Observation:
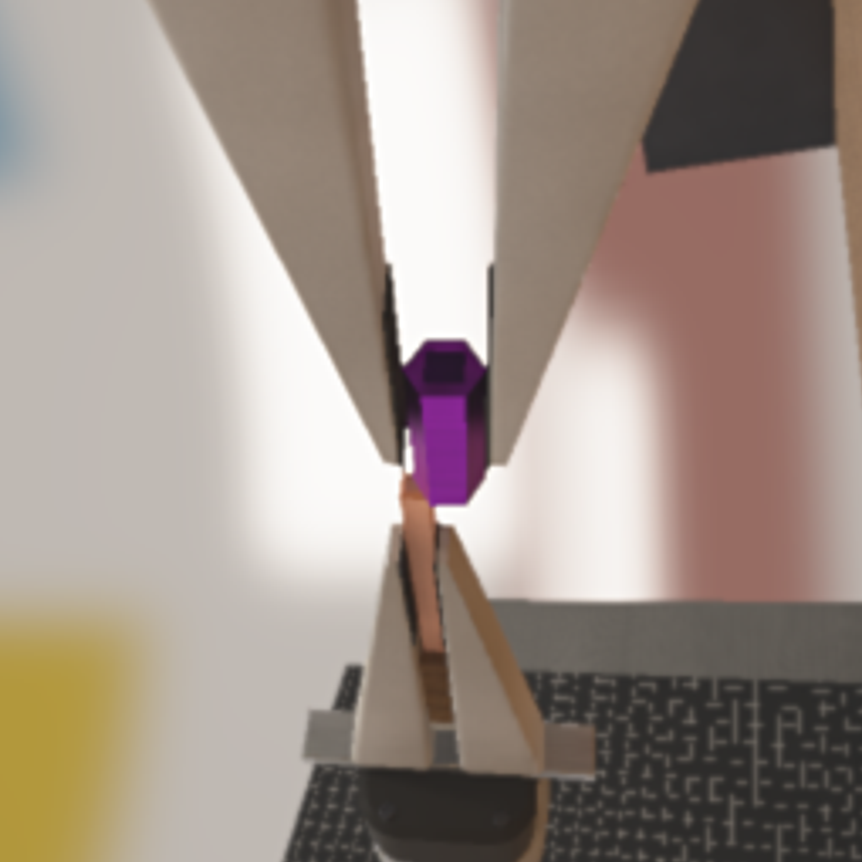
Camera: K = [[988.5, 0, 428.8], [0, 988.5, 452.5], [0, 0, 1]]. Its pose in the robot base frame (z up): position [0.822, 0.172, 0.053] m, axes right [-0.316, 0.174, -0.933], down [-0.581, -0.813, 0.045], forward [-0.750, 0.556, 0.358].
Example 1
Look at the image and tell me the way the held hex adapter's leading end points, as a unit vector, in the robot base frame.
[-0.96, 0.03, 0.29]

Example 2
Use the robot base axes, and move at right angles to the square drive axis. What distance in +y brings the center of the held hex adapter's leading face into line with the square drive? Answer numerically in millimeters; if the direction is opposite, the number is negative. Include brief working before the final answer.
Move right ≈ -6.7 mm, along [-0.25, 0.26, -0.93]
Move away from the camera ≈ 1.7 mm, along [0.07, 0.96, 0.25]
y: -6.7 × 0.26 + 1.7 × 0.96 = -0.1 mm
Answer: -0.1

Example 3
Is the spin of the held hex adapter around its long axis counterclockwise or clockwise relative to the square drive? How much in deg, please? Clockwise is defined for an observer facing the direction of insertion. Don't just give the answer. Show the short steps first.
Across its leading end, its midline runs from (415, 479) to (484, 480)
Matched to the square drive, that would run from (415, 478) to (483, 481)
So it's rolled about 2° counterclockwise
Answer: 2° counterclockwise

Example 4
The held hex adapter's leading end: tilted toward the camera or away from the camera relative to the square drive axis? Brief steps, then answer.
Leading end at (449, 480)
30 mm back along its center line: (445, 385)
If it were straight, that would be at (441, 380)
The difference has a component of 5.4 px toward the camera
At about 4.72 px/mm, that's 5.4 / 4.72 = 1.1 mm
Its rear end leans asin(1.1 / 30) = 2° that way, so its leading end points away from the camera
Answer: Away

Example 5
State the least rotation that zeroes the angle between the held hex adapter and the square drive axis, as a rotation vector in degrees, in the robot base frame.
[0, -2, 2]

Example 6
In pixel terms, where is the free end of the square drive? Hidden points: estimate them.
(414, 482)

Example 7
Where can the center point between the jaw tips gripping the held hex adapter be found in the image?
(446, 443)

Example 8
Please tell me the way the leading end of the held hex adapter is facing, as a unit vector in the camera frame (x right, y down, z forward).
[0.04, 0.54, 0.84]

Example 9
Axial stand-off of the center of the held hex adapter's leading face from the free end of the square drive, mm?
2.1 mm

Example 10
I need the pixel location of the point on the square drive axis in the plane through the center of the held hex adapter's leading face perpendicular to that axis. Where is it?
(414, 476)

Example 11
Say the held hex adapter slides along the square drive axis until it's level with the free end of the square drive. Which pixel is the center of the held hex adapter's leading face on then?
(450, 486)
